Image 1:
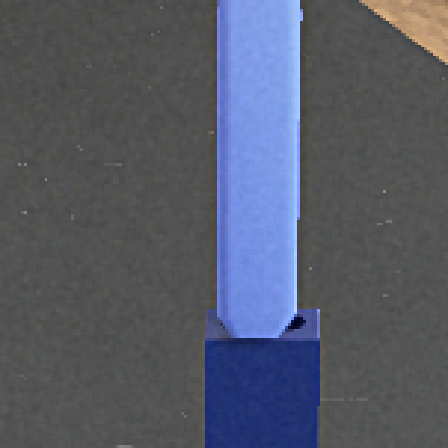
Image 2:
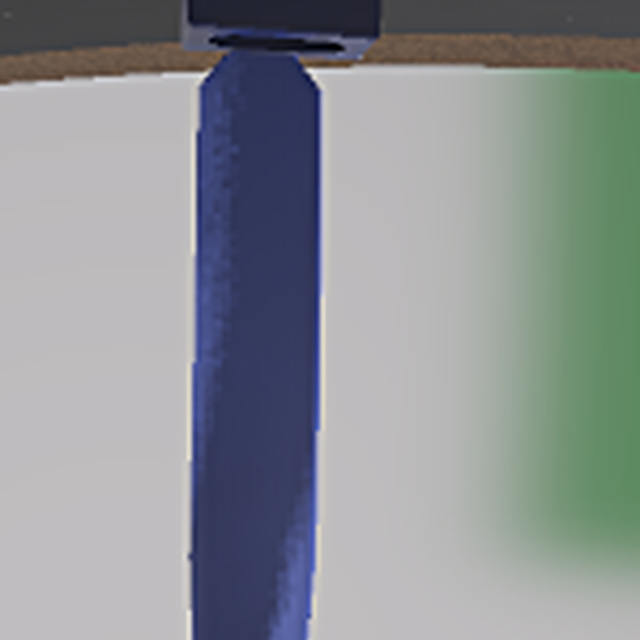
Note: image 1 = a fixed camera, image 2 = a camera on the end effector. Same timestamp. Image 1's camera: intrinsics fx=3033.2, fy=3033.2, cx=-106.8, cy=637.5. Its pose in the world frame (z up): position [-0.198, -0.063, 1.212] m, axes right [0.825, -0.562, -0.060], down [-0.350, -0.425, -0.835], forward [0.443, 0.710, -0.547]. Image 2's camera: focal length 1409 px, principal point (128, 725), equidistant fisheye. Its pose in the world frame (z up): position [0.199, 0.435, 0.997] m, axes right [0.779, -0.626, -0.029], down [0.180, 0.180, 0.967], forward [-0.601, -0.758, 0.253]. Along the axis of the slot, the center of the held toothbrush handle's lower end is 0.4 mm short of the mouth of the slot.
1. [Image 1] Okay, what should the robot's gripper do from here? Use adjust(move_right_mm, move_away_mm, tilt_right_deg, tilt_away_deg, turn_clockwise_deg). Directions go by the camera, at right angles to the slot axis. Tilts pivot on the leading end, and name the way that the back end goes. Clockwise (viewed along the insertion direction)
adjust(1.2, 5.7, 0, -8, 2)
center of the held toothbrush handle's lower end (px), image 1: (255, 335)
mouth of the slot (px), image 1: (262, 322)
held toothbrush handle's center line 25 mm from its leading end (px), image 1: (256, 198)
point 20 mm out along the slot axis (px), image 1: (263, 219)
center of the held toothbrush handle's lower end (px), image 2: (260, 57)
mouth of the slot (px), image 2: (277, 44)
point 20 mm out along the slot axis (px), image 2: (272, 220)
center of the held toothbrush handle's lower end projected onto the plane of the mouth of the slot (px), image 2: (260, 54)
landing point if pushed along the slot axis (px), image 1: (255, 337)

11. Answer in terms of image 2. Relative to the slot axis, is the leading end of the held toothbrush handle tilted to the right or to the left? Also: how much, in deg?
left, 1°
